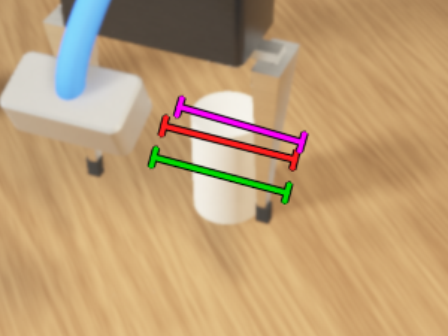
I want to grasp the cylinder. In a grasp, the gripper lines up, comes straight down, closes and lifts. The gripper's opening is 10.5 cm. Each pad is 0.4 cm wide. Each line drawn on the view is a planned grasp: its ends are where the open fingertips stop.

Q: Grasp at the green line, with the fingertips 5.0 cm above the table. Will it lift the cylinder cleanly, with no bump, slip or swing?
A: No
